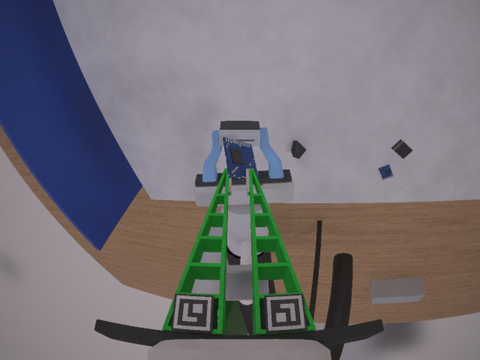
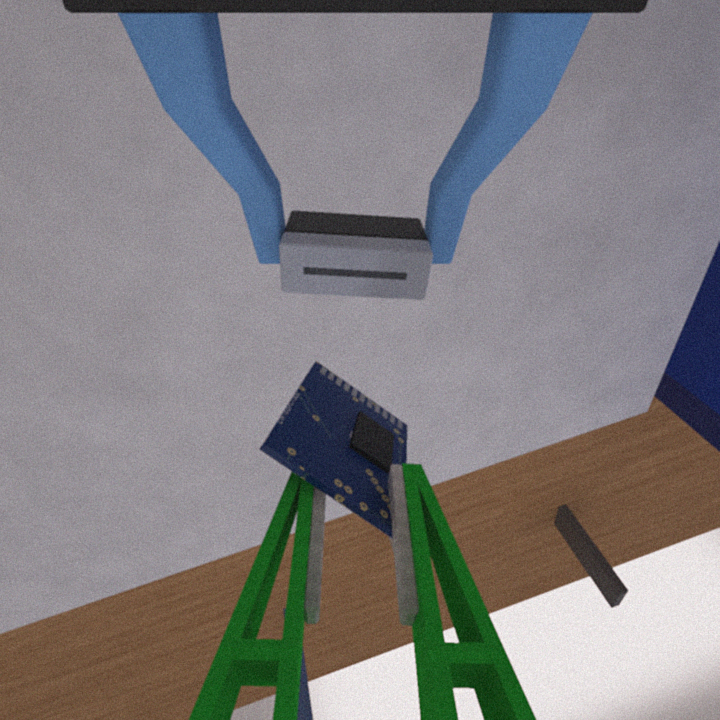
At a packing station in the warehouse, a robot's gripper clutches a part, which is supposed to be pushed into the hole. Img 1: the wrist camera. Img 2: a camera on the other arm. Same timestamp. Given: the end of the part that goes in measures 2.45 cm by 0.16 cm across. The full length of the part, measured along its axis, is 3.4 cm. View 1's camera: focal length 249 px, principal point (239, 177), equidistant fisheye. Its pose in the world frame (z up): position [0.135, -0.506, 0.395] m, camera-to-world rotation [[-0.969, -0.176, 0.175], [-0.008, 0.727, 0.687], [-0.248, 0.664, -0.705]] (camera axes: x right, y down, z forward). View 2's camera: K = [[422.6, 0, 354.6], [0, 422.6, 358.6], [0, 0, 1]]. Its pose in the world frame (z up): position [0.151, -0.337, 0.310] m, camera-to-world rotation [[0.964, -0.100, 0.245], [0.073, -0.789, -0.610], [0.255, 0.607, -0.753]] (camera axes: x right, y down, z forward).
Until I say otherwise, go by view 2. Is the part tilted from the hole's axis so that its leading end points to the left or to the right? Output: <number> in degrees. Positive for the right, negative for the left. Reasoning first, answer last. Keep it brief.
Leading end at (360, 395)
30 mm back along its center line: (337, 478)
If it were straight, that would be at (363, 522)
The difference has a component of 24.5 px to the left
At about 6.42 px/mm, that's 24.5 / 6.42 = 3.8 mm
Its tail end leans asin(3.8 / 30) = 7° that way, so its leading end points to the right
Final answer: +7
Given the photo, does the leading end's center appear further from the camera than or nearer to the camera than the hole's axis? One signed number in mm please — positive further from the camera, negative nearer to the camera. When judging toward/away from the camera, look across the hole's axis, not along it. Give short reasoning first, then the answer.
View 2: leading end at (360, 395), hole at (355, 273)
View 1: leading end at (237, 141), hole at (239, 140)
Let g be the gap along the axis, d the offset away from view 2's camera, and s the offset to the right in view 2
s ≈ 0.5 mm
In view 2 it looks 25.9 mm out along the axis: 0.44 g + 0.9 d - 0.01 s = 25.9
In view 1 it looks 0.4 mm out along the axis: 0.57 g - 0.82 d + 0.07 s = 0.4
Solving: g = 24.7 mm, d = 16.7 mm
Final answer: +16.7
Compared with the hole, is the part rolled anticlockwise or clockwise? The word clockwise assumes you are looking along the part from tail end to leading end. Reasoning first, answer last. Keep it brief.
Across its leading end, its midline runs from (314, 362) to (405, 427)
Matched to the hole, that would run from (305, 388) to (416, 402)
So it's rolled about 30° clockwise
Final answer: Clockwise
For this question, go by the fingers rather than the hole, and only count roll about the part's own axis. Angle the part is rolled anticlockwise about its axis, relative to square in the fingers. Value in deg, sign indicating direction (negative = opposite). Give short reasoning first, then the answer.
Across its leading end, its midline runs from (314, 362) to (405, 427)
Square in the fingers, that would run from (305, 389) to (416, 401)
So it's rolled about 32° clockwise
Final answer: -32
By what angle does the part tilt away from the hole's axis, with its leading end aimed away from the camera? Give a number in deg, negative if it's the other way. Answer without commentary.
+18
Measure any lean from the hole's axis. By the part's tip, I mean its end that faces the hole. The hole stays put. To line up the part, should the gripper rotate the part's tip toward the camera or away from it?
Rotate the tip 18° toward the camera.
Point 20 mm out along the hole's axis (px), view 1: (240, 154)
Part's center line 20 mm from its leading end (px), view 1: (241, 163)
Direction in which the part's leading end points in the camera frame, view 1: [-0.15, -0.86, 0.48]
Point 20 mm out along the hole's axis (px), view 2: (356, 318)
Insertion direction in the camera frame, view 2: [-0.01, -0.61, 0.79]
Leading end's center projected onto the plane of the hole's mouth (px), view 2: (358, 331)
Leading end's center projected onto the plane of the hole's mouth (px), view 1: (237, 124)
